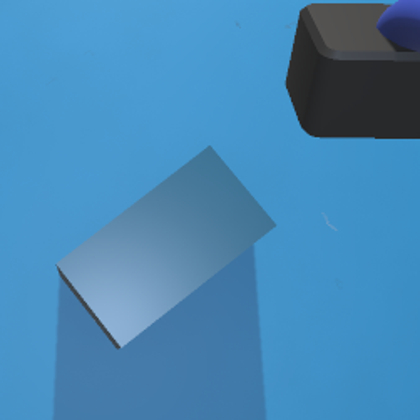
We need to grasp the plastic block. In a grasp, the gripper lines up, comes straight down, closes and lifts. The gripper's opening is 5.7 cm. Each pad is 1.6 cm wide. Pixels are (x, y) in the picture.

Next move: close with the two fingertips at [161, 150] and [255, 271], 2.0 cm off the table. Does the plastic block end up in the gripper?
Yes.
